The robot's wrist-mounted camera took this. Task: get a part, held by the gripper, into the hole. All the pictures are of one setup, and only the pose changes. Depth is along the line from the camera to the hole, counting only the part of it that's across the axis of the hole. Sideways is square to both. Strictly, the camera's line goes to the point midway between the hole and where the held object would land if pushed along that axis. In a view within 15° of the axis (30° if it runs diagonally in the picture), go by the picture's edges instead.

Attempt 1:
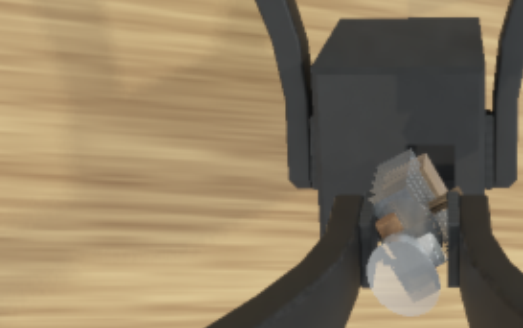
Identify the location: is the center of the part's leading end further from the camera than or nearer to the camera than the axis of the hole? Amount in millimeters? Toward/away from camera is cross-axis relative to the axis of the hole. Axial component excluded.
0.2 mm nearer
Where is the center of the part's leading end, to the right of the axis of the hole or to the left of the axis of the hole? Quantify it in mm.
2.4 mm left
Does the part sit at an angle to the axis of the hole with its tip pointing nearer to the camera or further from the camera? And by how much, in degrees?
0°
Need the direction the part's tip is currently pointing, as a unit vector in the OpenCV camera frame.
[0.03, -0.38, 0.92]
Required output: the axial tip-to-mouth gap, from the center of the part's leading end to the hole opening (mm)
9.0

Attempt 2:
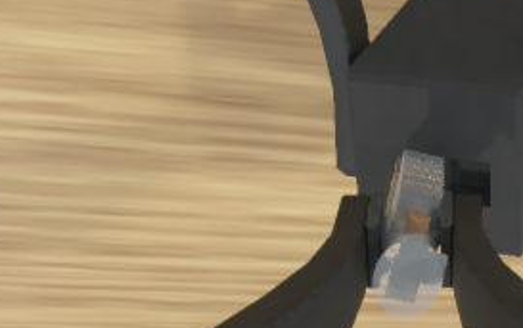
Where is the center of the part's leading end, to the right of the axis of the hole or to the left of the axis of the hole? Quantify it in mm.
8.1 mm left
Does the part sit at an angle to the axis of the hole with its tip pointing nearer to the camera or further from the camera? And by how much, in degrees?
18° further
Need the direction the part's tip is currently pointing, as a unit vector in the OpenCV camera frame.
[0.01, -0.38, 0.92]
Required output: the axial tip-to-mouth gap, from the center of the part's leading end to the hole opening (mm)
2.9

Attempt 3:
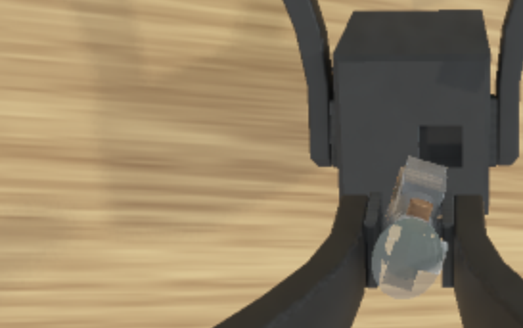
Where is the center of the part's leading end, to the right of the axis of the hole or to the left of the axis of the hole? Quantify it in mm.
4.3 mm left
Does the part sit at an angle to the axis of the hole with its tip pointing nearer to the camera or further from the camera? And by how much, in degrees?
8° further
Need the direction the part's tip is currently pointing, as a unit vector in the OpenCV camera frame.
[0.02, -0.26, 0.96]
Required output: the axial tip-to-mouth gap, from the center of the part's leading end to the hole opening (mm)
29.3

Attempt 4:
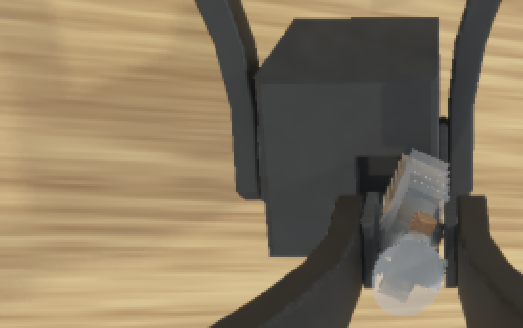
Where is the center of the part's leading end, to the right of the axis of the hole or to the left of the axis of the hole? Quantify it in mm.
6.2 mm right
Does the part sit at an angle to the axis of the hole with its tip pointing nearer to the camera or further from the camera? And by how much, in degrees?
2° further
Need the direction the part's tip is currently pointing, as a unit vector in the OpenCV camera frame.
[0.01, -0.38, 0.93]
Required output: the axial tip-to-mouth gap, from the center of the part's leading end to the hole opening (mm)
0.7

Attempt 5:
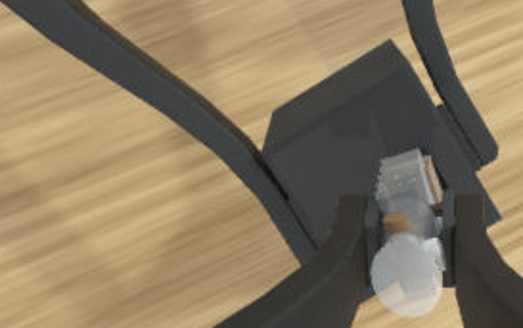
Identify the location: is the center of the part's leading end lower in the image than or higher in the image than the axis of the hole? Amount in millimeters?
1.2 mm higher
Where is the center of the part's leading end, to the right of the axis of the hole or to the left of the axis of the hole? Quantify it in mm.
0.8 mm left
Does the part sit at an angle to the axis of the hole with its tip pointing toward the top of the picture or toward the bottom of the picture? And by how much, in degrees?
6° up
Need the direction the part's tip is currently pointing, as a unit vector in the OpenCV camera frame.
[0.01, -0.38, 0.92]
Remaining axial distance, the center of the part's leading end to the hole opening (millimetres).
Hard to tell when looking along the axis: about 0 to 15 mm. A look from the side would settle it.

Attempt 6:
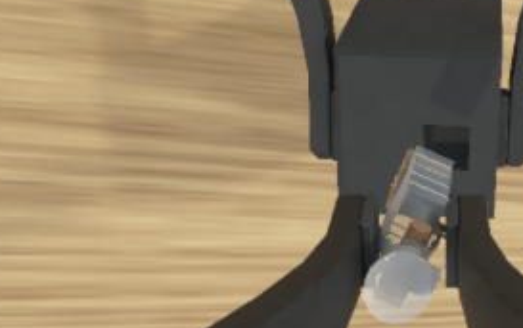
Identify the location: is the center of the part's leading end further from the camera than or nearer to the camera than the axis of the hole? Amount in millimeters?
1.1 mm nearer
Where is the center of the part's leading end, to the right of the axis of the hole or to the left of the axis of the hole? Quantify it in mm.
3.8 mm left
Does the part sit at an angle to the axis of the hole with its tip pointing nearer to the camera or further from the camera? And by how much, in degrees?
1° further
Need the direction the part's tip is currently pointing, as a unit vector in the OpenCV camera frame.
[0.07, -0.44, 0.90]
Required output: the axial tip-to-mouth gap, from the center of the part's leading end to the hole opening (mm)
18.4

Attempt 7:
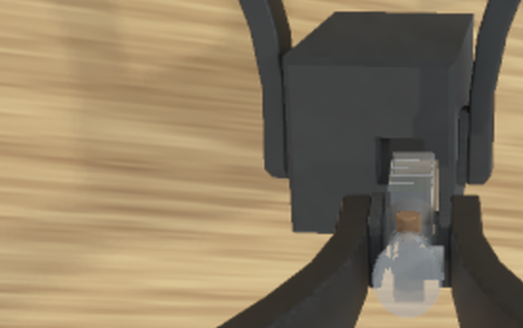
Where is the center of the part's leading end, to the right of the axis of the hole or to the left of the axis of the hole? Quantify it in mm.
4.1 mm right
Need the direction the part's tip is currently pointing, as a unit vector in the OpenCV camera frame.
[0.01, -0.38, 0.92]
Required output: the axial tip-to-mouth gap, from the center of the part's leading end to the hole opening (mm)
8.6
